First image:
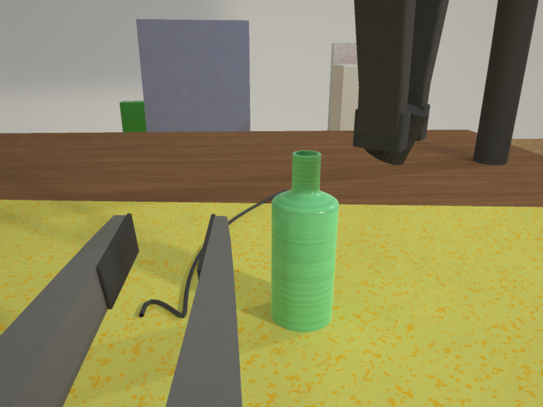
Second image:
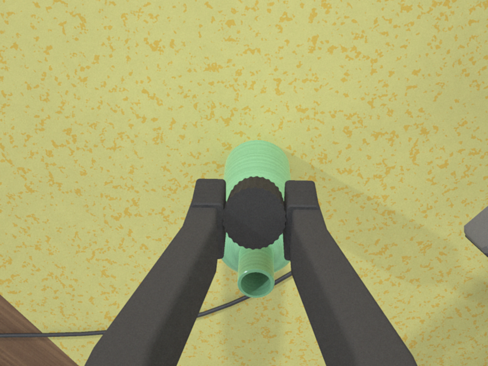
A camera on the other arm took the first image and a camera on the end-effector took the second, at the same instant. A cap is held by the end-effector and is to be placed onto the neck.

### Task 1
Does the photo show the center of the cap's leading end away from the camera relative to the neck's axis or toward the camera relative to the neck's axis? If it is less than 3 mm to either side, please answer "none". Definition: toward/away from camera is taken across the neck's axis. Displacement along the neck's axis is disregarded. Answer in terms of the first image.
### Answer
Toward

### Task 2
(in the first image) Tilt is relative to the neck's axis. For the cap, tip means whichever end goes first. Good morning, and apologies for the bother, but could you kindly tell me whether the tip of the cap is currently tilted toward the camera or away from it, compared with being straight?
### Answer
Away

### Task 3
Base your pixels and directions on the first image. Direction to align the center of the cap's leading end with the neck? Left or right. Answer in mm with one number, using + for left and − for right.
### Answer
+37.8

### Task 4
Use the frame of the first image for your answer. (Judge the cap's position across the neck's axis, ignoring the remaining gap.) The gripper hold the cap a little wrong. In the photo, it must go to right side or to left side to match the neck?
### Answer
Left side

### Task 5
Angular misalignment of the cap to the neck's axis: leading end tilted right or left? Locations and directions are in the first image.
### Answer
Left

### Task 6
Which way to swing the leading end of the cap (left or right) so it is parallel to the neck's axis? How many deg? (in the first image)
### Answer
19 degrees right
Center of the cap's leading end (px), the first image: (383, 154)
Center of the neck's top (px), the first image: (306, 153)
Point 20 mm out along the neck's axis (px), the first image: (308, 114)
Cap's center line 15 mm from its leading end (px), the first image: (398, 125)
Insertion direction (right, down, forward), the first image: [-0.01, 0.94, 0.34]
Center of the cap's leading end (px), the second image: (255, 203)
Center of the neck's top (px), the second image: (255, 284)
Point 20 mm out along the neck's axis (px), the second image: (255, 319)
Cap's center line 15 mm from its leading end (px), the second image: (254, 212)
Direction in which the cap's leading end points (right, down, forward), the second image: [0.04, -0.15, 0.99]
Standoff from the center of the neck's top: 4.8 mm
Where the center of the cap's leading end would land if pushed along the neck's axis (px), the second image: (255, 196)
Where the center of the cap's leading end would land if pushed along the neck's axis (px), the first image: (382, 164)

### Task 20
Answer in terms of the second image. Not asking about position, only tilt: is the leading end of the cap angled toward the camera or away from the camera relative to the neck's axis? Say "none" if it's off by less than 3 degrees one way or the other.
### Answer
Away

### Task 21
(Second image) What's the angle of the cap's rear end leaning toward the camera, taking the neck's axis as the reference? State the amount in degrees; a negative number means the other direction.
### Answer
+21
